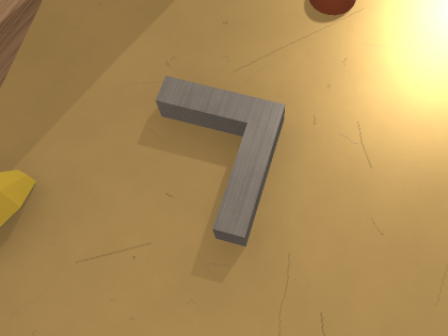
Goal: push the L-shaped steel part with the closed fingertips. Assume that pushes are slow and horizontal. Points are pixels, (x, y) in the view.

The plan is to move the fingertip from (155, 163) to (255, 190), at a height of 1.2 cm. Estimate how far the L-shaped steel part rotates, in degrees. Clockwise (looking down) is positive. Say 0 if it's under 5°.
-21
